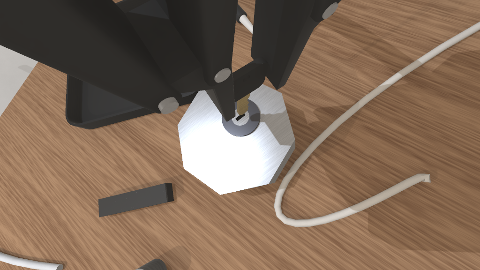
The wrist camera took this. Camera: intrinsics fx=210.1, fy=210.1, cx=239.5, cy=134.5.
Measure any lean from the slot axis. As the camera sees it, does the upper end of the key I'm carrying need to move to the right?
No
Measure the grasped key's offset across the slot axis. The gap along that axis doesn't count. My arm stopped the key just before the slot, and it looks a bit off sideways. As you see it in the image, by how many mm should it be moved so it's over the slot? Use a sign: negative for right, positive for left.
+4.6 mm
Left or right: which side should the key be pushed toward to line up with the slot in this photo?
left
